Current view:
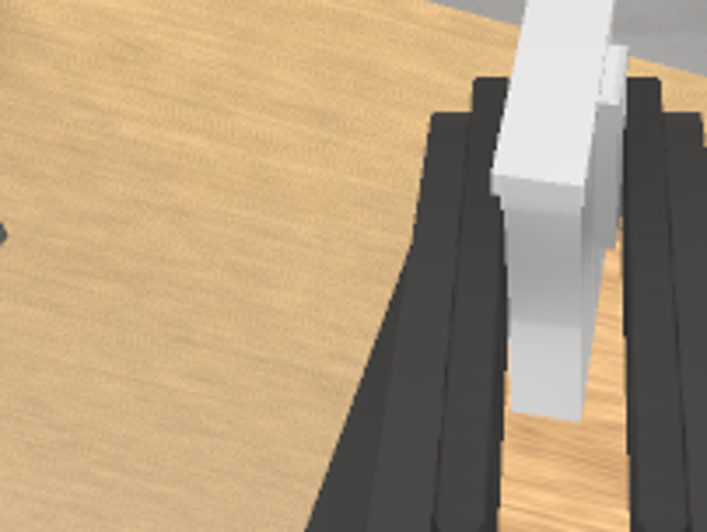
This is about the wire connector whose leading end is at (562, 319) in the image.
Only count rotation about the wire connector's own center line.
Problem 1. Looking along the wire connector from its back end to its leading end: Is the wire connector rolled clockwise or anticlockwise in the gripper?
clockwise

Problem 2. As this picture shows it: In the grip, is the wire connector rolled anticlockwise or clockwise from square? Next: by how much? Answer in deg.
8° clockwise

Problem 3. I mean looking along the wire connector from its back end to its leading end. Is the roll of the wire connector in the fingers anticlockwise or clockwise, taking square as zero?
clockwise

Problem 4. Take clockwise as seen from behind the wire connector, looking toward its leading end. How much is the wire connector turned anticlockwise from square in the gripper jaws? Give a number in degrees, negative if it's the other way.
-8
